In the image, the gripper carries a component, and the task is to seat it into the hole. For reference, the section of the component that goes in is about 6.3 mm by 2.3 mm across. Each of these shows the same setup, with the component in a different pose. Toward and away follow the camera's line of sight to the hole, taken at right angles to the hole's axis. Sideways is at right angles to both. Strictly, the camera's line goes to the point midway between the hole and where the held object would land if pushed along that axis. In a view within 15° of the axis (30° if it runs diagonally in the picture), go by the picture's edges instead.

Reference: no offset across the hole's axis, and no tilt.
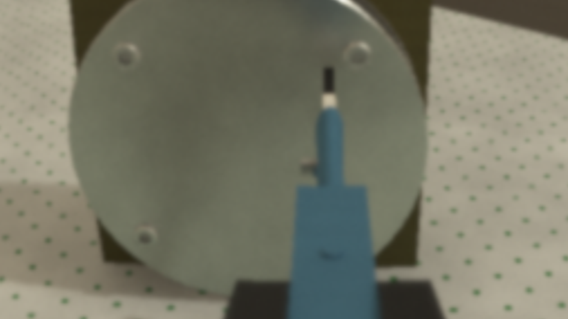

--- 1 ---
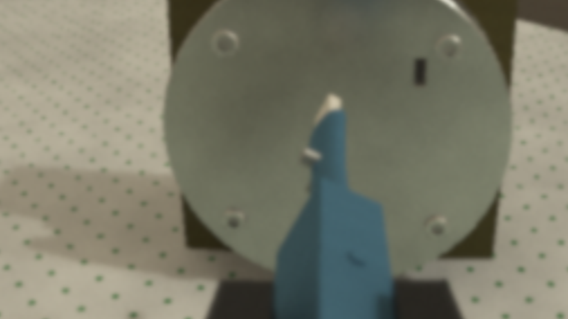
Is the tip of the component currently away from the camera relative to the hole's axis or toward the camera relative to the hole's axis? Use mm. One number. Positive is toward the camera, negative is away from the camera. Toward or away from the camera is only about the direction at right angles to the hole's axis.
-0.1

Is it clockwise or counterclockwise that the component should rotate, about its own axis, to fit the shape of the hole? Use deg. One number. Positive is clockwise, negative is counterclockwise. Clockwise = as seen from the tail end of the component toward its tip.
-27

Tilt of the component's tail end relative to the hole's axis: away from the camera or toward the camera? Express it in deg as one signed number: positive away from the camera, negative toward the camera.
1
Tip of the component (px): (327, 108)
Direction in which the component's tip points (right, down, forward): [0.00, -0.34, 0.94]

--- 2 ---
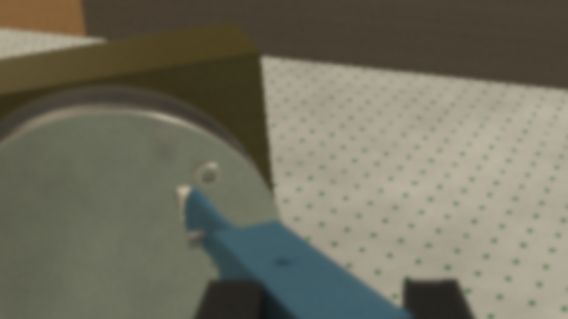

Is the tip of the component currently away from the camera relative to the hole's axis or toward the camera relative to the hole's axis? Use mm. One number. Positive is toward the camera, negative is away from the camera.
7.4

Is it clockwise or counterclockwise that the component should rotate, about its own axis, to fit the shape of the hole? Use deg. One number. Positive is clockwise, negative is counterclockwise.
-3

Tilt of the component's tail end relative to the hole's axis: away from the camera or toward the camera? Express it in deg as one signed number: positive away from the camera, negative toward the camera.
-12
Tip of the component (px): (183, 202)
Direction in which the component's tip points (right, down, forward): [-0.39, -0.06, 0.92]

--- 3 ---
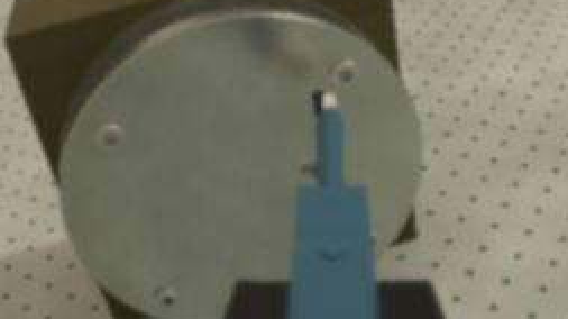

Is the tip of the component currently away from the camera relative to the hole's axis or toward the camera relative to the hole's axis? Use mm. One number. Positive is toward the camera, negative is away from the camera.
4.5

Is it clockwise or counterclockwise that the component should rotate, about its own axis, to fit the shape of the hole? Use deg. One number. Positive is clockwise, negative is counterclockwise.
-9

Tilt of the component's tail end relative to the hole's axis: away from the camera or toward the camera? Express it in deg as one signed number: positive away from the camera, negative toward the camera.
-13
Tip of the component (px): (329, 108)
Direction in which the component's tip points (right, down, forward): [0.00, -0.34, 0.94]

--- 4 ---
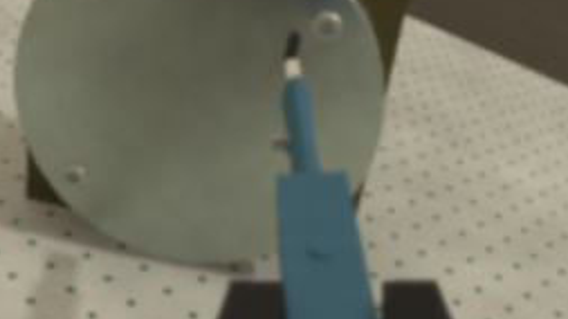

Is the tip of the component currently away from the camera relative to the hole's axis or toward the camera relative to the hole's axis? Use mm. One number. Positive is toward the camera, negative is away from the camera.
-1.3

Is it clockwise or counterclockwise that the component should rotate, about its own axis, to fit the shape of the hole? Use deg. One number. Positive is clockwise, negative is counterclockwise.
11

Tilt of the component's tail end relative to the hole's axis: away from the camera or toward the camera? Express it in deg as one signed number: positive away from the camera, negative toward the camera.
6
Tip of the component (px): (292, 73)
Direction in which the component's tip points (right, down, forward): [-0.10, -0.44, 0.89]

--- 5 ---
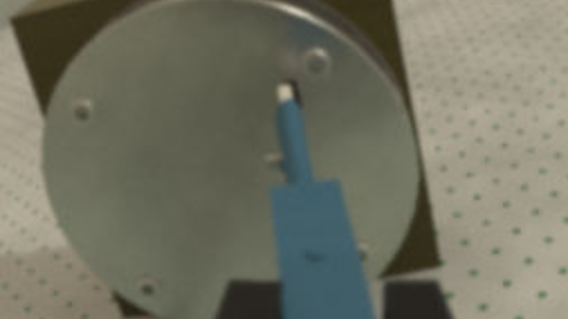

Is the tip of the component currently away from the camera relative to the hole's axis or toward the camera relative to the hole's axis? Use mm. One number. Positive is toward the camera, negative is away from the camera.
1.1

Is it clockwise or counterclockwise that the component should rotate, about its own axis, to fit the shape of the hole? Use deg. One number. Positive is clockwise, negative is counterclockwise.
-8

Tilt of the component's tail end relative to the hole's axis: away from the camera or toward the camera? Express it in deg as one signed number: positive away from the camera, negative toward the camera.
1
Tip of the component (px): (285, 99)
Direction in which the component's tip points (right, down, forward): [-0.12, -0.37, 0.92]

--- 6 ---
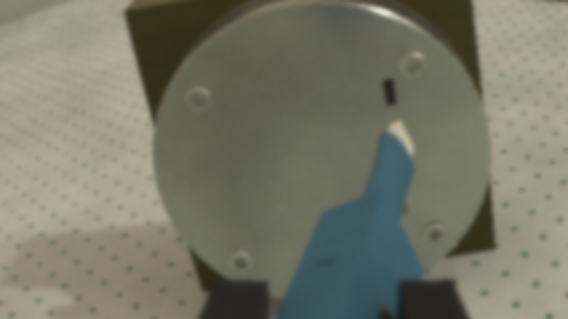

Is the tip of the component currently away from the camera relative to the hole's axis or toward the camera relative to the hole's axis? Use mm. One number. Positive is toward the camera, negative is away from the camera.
1.2

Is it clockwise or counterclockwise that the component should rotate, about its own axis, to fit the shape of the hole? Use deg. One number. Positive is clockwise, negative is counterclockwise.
18

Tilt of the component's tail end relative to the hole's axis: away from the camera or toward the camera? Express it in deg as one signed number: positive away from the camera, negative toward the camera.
-7
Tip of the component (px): (402, 135)
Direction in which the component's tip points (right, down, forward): [0.19, -0.26, 0.95]

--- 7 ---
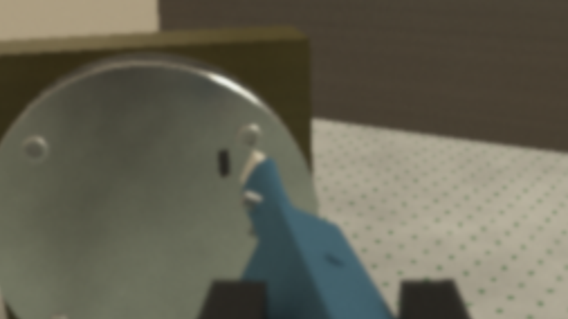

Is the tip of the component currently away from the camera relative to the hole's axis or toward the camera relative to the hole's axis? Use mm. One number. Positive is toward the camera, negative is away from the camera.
5.7

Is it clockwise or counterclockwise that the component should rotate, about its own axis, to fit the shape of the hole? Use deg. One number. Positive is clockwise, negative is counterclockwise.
-27

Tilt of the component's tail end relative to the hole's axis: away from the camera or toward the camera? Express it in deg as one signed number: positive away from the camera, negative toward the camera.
0
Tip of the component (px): (251, 165)
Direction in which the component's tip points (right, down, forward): [-0.20, -0.17, 0.96]
